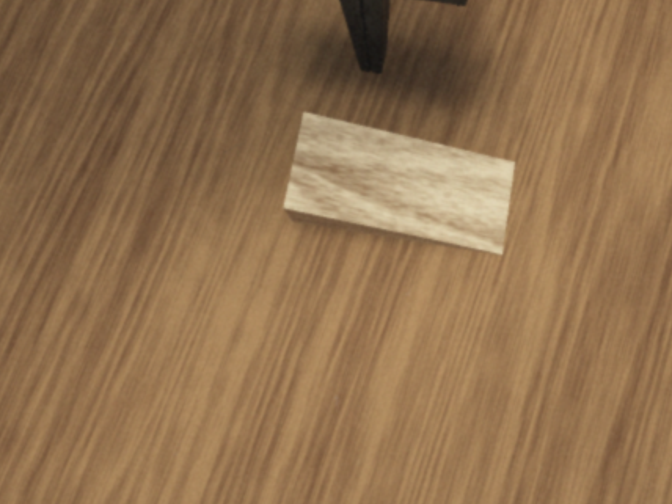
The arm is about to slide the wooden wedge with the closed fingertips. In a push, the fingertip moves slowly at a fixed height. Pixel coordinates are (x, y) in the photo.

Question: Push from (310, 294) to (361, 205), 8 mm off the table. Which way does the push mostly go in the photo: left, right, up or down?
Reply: up

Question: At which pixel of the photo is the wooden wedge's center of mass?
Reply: (375, 182)

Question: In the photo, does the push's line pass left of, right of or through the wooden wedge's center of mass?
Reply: Through it

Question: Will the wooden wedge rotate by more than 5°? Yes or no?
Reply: No
